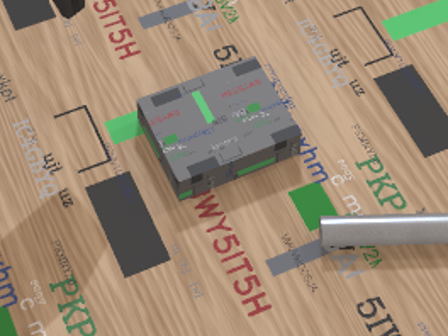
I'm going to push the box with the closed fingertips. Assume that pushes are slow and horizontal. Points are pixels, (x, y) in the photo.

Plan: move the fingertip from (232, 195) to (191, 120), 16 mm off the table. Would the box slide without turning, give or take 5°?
No.
